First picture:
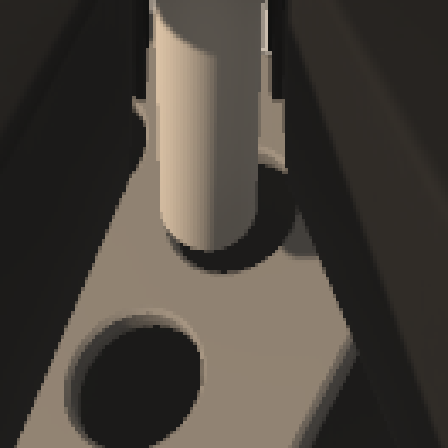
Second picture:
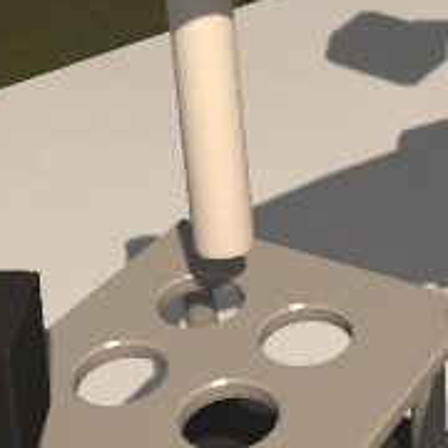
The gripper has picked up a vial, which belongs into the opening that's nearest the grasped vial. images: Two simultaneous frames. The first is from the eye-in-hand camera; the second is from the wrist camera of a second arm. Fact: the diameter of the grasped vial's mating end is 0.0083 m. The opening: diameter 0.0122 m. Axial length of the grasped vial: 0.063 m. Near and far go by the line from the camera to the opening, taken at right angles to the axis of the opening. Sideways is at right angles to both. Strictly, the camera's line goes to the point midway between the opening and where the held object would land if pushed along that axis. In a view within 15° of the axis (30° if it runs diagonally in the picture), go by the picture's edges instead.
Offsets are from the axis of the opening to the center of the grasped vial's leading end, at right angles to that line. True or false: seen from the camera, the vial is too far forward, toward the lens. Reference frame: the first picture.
True
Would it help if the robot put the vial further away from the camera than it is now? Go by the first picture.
Yes
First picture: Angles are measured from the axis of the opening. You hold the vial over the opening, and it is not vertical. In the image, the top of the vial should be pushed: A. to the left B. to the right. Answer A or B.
A
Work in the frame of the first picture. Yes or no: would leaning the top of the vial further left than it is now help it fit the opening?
yes
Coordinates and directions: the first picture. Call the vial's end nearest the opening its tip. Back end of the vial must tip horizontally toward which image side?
Left
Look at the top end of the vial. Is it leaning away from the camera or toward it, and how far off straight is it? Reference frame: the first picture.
Toward the camera, 8.3 degrees
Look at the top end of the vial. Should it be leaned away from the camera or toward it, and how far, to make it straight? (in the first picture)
Away from the camera, 8.3 degrees
